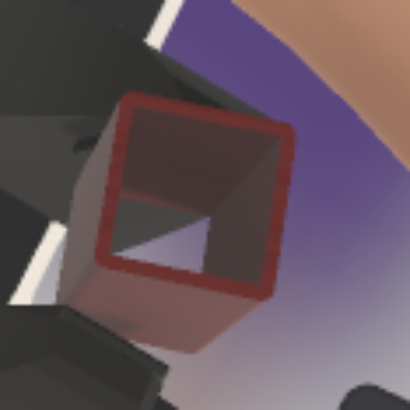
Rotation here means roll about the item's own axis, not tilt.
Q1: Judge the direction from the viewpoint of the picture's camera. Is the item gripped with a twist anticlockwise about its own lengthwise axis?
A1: Yes
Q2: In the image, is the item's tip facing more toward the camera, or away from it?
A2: Toward
